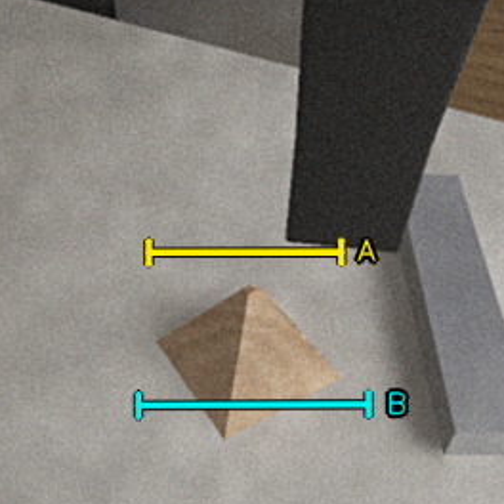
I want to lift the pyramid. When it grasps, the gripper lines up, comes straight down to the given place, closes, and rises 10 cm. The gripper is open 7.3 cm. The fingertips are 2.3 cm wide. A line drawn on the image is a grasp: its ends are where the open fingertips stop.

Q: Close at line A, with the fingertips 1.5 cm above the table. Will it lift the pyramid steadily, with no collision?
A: No
